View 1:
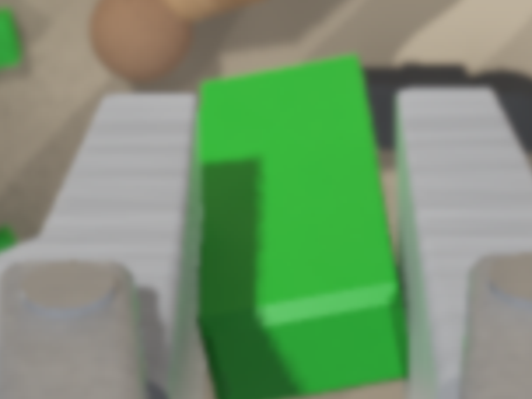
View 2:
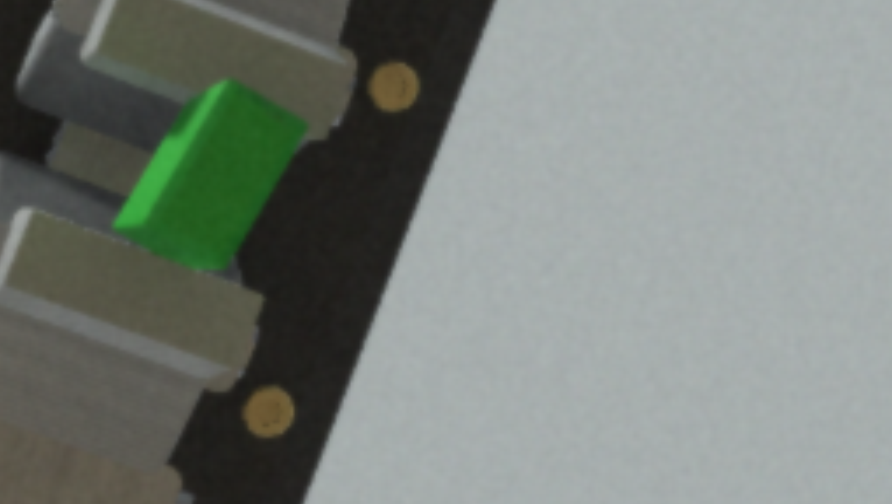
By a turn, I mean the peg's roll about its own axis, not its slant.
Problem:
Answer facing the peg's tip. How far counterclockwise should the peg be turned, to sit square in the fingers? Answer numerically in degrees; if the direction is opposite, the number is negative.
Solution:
9

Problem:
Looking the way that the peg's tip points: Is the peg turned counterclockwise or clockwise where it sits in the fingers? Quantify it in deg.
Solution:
Counterclockwise, 9 deg

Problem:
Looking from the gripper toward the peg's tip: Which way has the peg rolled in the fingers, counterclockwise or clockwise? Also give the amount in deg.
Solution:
Counterclockwise, 9 deg

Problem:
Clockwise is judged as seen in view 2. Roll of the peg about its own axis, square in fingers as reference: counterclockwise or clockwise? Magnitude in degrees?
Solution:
Clockwise, 9 deg
